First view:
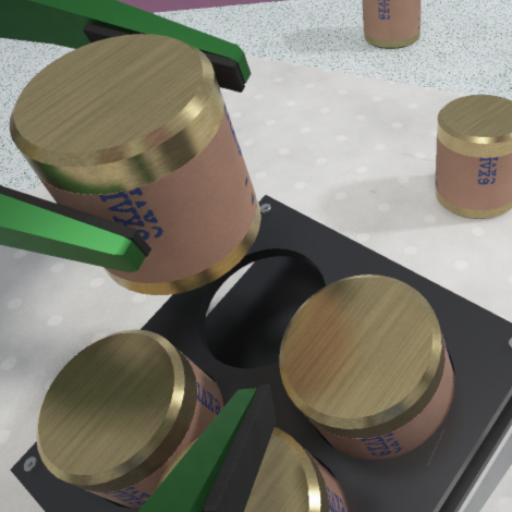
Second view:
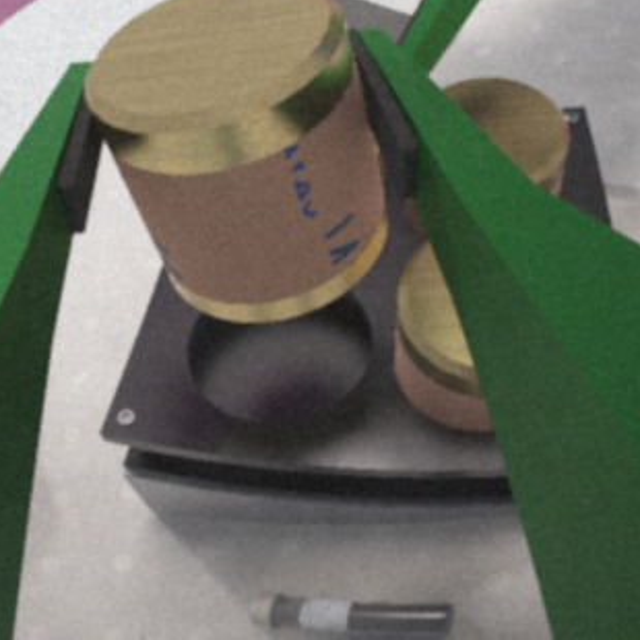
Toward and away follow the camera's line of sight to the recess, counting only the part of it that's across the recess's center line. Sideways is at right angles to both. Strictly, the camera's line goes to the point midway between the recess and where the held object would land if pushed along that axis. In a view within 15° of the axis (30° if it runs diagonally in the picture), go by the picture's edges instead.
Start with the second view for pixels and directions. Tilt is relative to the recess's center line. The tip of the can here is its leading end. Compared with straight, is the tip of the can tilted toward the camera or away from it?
The tip is tilted 6° toward the camera.
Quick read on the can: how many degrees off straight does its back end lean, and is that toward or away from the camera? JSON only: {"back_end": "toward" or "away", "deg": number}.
{"back_end": "away", "deg": 6}
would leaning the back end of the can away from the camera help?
no
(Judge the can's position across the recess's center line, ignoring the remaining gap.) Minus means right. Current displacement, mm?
-4 mm
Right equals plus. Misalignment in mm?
4 mm
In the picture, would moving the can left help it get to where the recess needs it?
Yes
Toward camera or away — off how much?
3 mm toward the camera.
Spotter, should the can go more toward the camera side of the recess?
No
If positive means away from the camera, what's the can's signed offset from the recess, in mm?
-3 mm
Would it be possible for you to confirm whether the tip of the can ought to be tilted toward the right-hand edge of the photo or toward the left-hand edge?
It ought to be tilted toward the left-hand edge.
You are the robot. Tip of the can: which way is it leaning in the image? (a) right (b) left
a
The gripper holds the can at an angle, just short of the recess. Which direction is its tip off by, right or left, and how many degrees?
Right, 6 degrees
